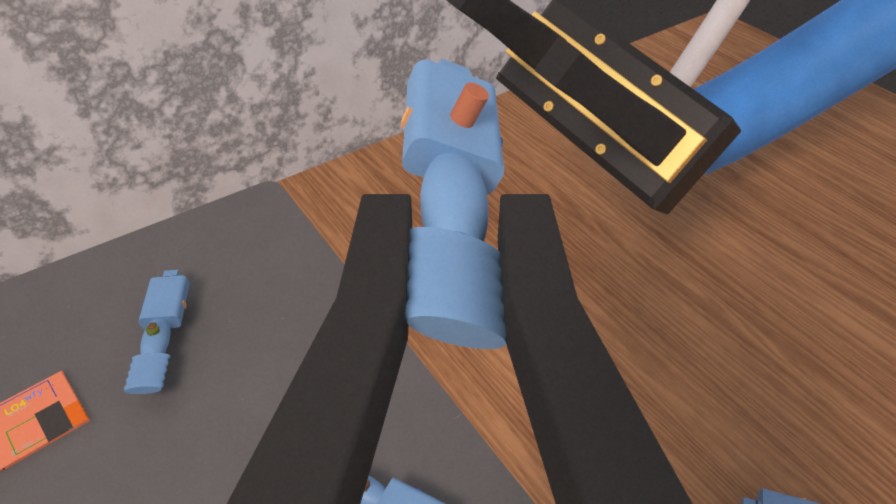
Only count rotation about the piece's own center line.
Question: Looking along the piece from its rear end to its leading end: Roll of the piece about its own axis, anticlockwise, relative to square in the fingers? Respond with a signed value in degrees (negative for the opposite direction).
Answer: -23

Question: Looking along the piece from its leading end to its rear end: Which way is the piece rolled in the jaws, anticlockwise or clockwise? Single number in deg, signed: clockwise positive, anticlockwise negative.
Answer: -23
